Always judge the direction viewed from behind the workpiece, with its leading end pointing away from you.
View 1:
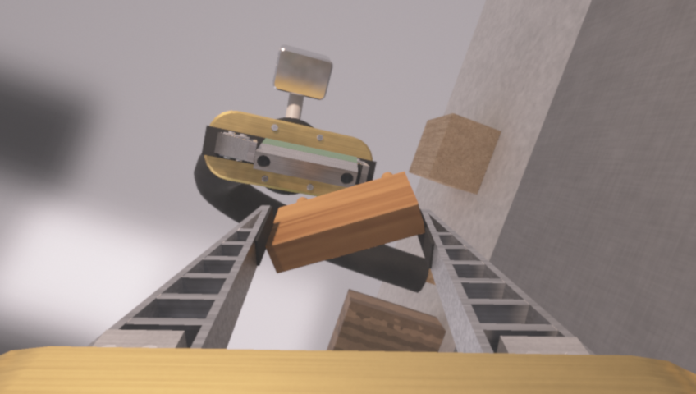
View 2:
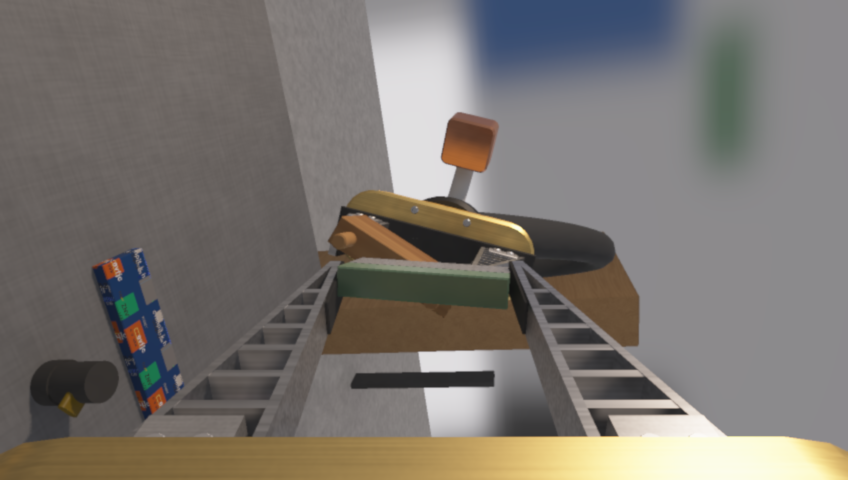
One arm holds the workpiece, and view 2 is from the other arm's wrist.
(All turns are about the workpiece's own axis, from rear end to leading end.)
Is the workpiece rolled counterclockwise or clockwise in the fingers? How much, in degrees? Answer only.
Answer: counterclockwise, 18°
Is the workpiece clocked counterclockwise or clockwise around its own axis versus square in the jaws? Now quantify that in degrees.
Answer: counterclockwise, 18°
